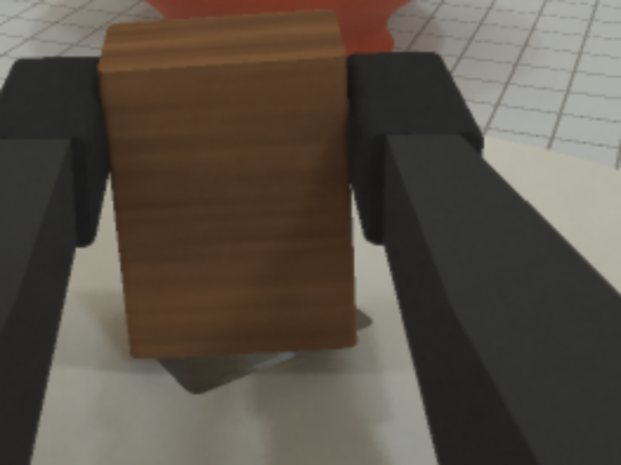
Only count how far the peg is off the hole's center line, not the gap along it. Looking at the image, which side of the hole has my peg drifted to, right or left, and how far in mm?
Left, 1.3 mm

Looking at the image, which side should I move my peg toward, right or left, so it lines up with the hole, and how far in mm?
Right, 1.3 mm

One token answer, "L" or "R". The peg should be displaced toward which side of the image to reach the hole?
R

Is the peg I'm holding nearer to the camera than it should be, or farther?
It's nearer than it should be.

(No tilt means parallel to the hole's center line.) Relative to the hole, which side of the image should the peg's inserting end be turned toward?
Left

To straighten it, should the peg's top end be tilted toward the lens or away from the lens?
Away from the lens, 2 degrees.

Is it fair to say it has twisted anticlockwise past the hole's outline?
No

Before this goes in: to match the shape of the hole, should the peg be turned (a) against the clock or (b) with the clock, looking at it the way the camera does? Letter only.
a

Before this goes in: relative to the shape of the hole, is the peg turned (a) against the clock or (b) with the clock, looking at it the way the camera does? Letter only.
b
